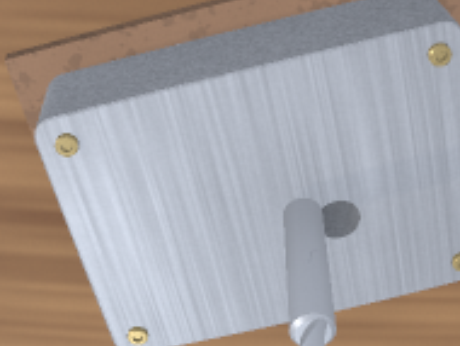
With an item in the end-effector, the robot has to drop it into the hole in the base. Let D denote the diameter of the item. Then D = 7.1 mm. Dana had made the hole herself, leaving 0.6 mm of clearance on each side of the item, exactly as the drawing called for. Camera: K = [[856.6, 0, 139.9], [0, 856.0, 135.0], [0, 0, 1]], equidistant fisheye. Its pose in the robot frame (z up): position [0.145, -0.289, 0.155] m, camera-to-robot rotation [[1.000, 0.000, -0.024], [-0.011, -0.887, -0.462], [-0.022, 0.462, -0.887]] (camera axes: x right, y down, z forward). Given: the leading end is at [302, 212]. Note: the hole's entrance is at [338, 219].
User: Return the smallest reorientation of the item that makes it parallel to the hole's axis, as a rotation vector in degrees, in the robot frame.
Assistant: [-2, 5, 0]
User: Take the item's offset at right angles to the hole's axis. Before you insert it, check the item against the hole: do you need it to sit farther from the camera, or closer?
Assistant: Farther
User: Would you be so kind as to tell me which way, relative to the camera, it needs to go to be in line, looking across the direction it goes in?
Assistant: Away from the camera
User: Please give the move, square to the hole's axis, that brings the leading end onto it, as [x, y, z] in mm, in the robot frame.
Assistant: [7.6, -3.7, 0.0]
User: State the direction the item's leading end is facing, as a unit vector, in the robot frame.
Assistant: [0.08, 0.03, -1.00]
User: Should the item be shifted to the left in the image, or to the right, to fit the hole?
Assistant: It should be shifted to the right.
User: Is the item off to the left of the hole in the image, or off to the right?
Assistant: It's off to the left.
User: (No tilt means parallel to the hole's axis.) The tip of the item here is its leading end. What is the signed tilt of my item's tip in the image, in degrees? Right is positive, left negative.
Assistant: 5°
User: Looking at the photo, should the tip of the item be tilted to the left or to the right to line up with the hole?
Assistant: To the left.
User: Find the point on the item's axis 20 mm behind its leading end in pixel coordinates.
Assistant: [308, 282]
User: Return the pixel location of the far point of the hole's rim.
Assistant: [343, 237]
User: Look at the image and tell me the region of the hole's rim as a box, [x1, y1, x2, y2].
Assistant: [316, 200, 360, 238]
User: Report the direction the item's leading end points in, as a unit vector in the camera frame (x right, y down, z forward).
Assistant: [0.10, -0.49, 0.87]
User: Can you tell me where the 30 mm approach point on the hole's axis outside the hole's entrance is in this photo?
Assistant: [370, 322]
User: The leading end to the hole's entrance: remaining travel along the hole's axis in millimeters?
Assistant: 3.0 mm
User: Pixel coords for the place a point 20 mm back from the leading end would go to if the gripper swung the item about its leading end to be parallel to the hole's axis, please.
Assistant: [319, 278]
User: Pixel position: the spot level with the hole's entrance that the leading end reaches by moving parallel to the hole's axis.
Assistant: [300, 203]
